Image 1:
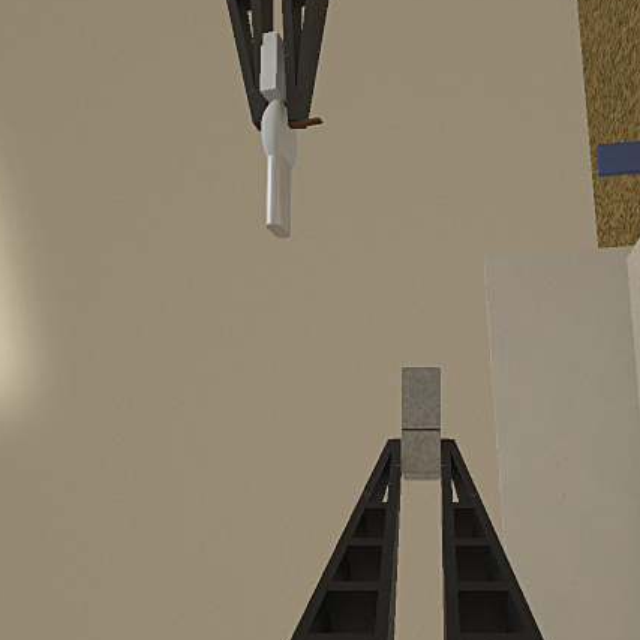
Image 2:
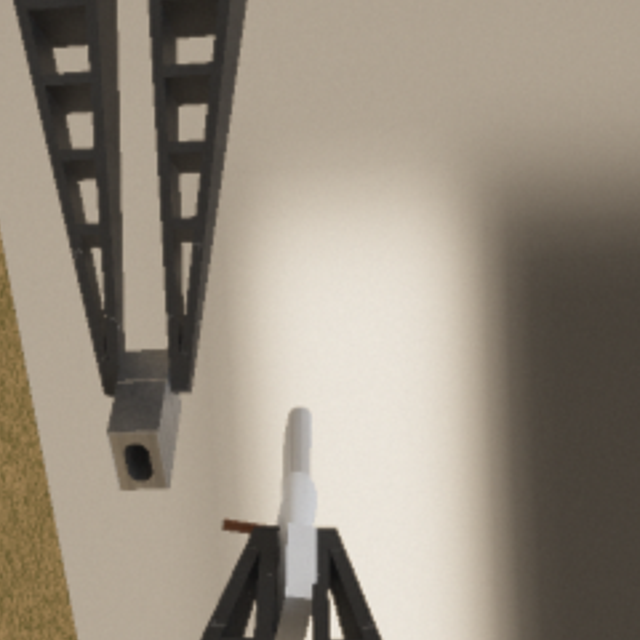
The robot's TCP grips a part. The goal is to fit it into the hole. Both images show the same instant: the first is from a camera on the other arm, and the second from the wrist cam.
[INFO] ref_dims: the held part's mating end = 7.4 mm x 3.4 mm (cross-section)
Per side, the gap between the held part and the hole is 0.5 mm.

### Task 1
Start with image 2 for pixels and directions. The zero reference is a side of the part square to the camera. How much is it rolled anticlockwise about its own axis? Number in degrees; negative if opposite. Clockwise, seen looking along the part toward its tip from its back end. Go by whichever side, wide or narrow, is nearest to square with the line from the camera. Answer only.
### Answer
-9

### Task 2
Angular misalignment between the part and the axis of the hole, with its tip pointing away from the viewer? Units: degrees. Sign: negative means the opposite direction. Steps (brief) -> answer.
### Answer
Tip at (297,425)
30 mm back along its center line: (293,567)
If it were straight, that would be at (291,571)
The difference has a component of 3.7 px toward the viewer
At about 5.64 px/mm, that's 3.7 / 5.64 = 0.7 mm
Its back end leans asin(0.7 / 30) = 1° that way, so its tip points away from the viewer
Answer: 1

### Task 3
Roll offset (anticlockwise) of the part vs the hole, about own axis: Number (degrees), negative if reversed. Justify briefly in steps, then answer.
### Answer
Across its tip, its midline runs from (286,424) to (309,427)
Matched to the hole, that would run from (285,426) to (309,425)
So it's rolled about 14° clockwise
Answer: -14

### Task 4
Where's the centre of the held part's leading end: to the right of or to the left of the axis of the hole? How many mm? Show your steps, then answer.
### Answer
Tip at (297,425), hole at (138,462)
Gap along the axis ≈ 24.1 mm
Pushed straight in, it lands at (301,330)
Its miss has a component of 146.8 px to the right
Scale that way ≈ 6.09 px/mm
Offset = 146.8 / 6.09 = 24.1 mm
Answer: right, 24.1 mm

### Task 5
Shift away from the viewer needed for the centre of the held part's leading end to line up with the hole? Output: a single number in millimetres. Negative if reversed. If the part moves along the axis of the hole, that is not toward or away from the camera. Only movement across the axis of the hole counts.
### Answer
30.8

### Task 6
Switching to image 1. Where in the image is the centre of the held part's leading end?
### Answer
(278,231)

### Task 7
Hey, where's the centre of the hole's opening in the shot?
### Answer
(421,374)

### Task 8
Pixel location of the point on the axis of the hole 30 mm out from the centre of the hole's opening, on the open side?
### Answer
(421,255)

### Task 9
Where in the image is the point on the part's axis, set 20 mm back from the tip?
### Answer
(279,142)

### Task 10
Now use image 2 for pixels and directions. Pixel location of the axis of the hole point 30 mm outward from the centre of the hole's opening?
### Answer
(117,585)

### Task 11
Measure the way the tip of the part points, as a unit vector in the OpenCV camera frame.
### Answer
[0.03, -0.68, 0.73]

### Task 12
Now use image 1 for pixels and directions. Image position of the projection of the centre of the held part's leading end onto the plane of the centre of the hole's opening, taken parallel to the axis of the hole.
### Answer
(274,341)

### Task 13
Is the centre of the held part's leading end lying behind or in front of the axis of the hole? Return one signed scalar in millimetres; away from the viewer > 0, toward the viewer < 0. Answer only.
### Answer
-21.8

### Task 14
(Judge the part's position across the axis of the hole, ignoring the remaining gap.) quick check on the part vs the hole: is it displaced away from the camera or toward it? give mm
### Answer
toward the camera, 21.8 mm
